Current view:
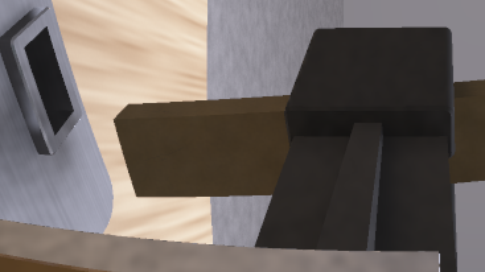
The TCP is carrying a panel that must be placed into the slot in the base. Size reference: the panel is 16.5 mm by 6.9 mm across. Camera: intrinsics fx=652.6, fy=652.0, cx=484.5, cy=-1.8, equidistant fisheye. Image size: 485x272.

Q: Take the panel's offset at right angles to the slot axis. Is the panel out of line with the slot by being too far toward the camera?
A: No
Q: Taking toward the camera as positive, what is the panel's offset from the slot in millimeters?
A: -12 mm
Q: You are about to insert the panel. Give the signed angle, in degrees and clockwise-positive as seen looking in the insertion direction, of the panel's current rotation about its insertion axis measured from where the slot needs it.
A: +9°
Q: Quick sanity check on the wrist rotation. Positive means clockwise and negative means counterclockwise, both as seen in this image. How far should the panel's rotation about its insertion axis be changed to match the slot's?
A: -9°
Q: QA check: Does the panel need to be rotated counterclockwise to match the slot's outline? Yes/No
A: Yes
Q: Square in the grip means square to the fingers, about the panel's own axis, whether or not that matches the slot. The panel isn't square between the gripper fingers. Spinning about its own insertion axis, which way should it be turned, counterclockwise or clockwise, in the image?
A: counterclockwise
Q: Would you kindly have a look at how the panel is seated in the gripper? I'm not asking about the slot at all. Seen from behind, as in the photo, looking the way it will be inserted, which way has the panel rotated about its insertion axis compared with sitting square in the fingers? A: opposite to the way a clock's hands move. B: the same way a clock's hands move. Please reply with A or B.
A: B
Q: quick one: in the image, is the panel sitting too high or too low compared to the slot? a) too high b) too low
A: b
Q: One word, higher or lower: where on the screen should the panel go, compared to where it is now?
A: higher
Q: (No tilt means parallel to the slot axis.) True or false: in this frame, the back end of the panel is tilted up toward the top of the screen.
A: True
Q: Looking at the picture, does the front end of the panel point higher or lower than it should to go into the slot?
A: lower
